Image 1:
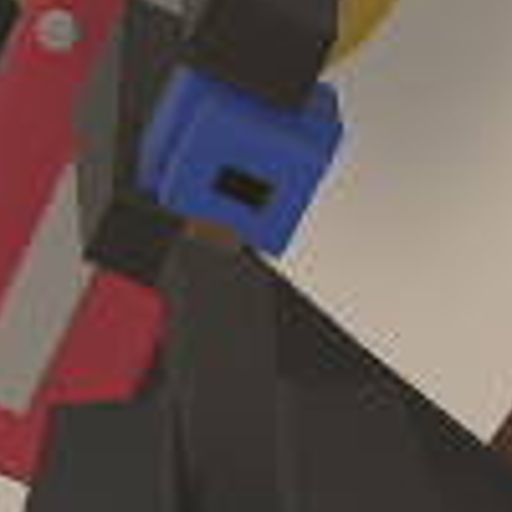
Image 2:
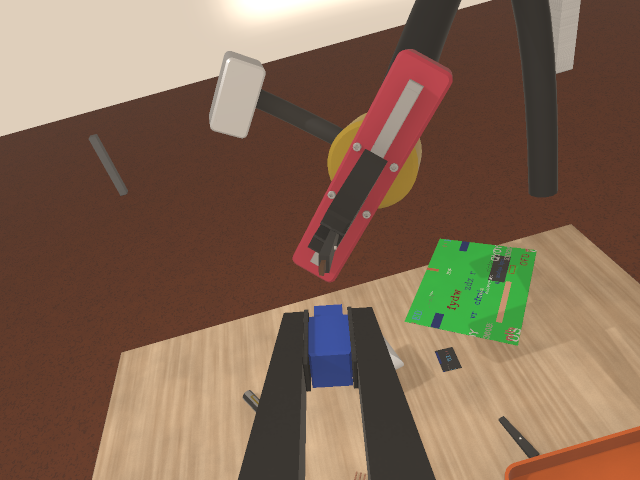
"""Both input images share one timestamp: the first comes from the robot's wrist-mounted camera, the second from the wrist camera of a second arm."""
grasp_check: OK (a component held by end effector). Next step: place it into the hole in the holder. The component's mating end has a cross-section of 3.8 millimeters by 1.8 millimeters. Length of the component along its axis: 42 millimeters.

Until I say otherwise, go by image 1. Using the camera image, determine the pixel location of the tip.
[210, 231]
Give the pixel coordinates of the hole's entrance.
[242, 188]
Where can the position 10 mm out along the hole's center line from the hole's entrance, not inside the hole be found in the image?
[244, 226]
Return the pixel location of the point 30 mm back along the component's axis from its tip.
[229, 472]
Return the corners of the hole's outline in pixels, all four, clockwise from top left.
[224, 165], [270, 186], [259, 210], [213, 189]
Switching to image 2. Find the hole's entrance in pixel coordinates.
[329, 317]
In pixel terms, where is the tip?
[321, 271]
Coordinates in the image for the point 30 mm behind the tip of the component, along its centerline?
[332, 238]
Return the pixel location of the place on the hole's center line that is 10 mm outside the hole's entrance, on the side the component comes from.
[328, 299]
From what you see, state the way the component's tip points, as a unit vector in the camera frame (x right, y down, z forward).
[-0.17, 0.41, -0.90]
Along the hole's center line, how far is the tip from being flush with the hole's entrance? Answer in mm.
22 mm
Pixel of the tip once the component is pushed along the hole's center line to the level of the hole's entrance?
[322, 308]
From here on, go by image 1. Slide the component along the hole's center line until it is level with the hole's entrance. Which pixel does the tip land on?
[209, 148]
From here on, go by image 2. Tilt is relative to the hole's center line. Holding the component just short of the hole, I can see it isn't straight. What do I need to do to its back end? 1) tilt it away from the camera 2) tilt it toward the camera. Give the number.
2
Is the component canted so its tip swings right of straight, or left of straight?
Left
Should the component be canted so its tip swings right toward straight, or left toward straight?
Right
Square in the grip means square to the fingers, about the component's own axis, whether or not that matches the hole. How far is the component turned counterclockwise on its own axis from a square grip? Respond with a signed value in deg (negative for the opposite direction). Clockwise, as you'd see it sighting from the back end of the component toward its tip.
-26
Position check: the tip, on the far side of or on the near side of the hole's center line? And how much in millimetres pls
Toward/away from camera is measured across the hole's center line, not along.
near side, 4 mm
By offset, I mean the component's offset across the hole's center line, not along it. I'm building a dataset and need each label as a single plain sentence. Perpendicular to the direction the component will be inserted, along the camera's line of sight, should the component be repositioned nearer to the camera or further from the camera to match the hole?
It should be repositioned further from the camera.
